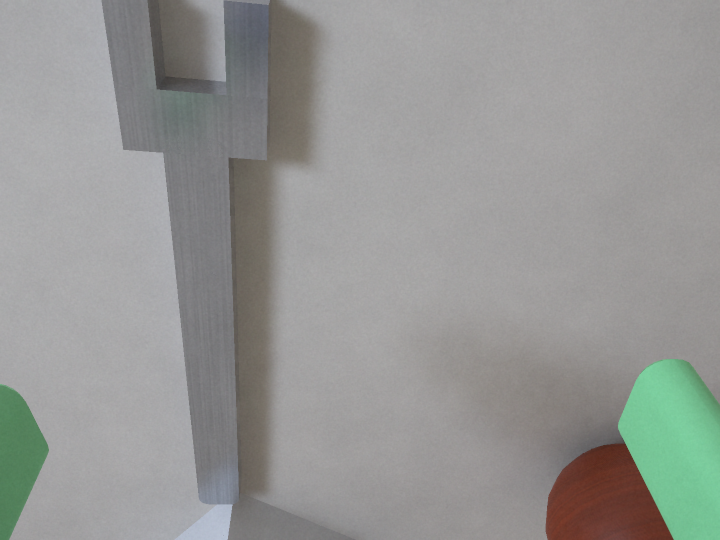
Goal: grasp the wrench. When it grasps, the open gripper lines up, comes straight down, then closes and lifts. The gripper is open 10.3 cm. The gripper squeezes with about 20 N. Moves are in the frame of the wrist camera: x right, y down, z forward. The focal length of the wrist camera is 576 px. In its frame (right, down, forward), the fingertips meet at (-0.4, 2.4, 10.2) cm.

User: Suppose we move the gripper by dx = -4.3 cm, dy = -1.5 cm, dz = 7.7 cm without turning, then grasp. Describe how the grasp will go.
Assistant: It's held firmly, and lifts cleanly.

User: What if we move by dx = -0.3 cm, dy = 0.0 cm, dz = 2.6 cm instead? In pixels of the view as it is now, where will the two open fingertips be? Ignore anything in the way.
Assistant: (93, 387) and (558, 371)

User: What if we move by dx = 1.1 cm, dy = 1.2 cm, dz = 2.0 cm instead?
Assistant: (146, 450) and (632, 430)

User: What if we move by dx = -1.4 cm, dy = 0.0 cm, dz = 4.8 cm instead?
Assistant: (89, 370) and (487, 356)
